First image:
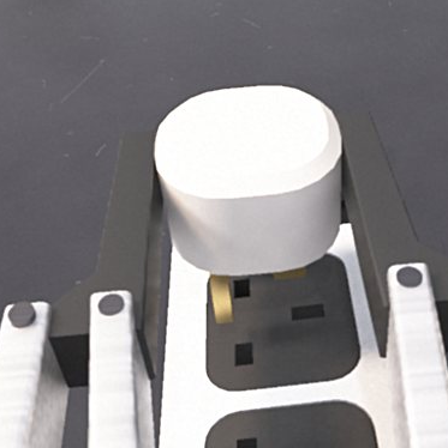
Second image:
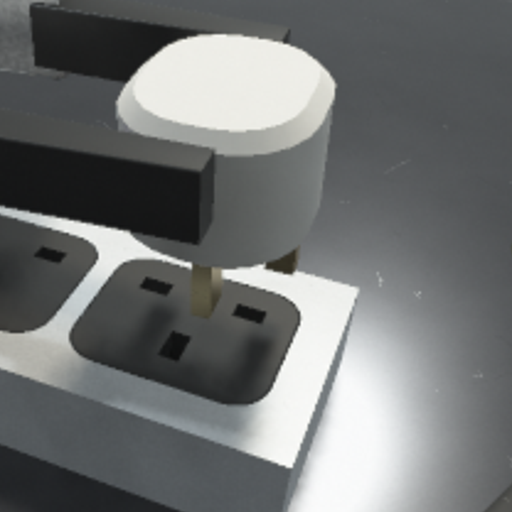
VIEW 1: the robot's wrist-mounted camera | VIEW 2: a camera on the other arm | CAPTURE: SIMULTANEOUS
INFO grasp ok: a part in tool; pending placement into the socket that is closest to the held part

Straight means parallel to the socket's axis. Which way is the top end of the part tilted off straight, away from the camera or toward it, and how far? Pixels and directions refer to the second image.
Toward the camera, 3.0 degrees
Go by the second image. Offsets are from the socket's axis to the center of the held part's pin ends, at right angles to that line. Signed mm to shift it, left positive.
5.3 mm
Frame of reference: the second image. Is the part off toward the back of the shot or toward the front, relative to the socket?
Toward the back
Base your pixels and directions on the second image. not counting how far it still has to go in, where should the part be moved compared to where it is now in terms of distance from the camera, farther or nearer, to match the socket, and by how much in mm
nearer, 1.9 mm
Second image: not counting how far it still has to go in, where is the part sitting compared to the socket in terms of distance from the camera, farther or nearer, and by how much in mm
farther, 1.9 mm
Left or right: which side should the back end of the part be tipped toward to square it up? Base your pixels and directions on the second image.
Right
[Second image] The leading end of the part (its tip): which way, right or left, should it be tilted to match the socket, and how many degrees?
Left, 3.3°
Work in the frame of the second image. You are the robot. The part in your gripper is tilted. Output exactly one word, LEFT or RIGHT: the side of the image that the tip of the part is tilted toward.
RIGHT
